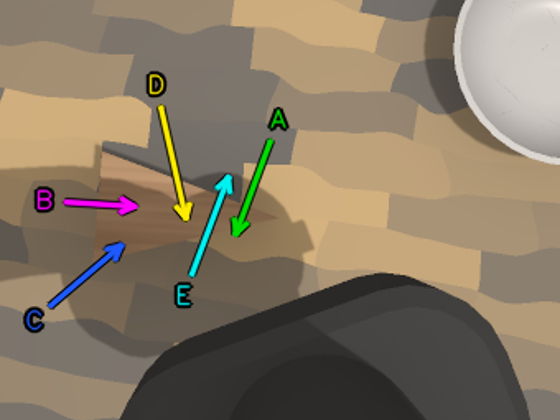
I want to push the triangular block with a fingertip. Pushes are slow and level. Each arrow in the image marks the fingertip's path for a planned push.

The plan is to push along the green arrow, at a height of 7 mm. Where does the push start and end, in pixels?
From [270, 141] to [235, 233]

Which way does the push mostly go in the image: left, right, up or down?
down

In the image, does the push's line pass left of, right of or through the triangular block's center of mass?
Right of it

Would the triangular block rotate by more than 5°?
Yes.
